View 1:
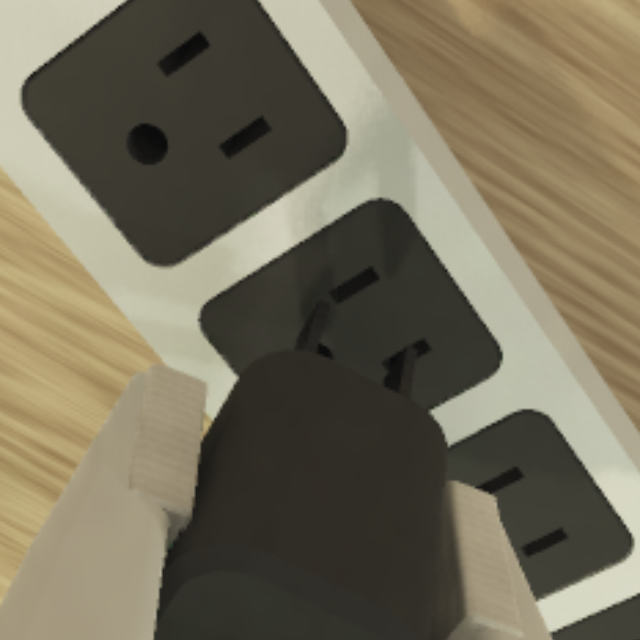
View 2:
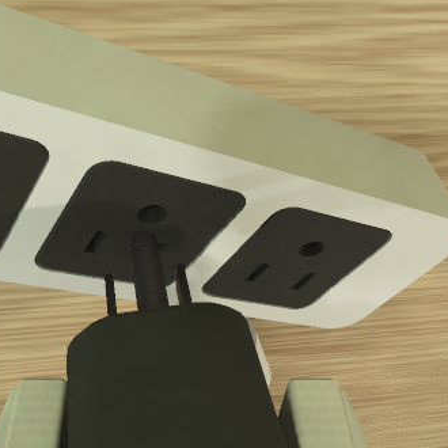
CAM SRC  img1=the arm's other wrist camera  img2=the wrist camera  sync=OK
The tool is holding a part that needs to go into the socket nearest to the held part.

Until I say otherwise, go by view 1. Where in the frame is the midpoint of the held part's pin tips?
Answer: [339, 368]
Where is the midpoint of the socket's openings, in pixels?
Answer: [349, 339]
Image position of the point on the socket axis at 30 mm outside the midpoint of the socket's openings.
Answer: [336, 460]
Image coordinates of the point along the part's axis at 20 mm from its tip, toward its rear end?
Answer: [316, 462]
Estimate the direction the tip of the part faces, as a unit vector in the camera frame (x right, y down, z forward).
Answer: [0.18, -0.53, 0.83]
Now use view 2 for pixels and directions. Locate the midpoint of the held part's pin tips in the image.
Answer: [143, 260]
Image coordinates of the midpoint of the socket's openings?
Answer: [138, 233]
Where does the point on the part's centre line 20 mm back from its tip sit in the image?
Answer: [160, 367]
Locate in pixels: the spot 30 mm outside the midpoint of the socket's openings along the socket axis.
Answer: [156, 401]
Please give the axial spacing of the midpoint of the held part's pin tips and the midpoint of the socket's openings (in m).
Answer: 0.0068
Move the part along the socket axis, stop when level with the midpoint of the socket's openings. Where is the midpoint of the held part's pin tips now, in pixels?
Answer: [140, 229]
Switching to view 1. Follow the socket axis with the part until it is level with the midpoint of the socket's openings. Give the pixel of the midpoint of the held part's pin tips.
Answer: [342, 344]
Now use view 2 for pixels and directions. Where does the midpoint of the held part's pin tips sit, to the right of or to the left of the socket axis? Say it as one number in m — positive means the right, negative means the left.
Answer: 0.0005
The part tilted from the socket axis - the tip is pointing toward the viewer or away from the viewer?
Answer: away
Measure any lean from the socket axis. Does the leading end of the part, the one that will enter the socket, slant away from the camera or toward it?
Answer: away
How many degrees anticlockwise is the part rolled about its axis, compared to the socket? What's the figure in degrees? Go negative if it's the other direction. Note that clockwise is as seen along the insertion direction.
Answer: 28
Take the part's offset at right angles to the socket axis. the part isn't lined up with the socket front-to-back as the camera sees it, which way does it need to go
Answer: back, away from the camera
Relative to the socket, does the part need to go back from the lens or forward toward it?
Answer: Back from the lens, 1.2 mm.
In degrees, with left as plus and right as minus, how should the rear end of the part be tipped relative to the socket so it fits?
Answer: +2°
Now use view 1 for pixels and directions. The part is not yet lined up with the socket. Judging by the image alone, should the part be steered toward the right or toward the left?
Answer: Toward the right
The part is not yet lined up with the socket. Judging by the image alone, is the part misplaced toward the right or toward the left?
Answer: Toward the left
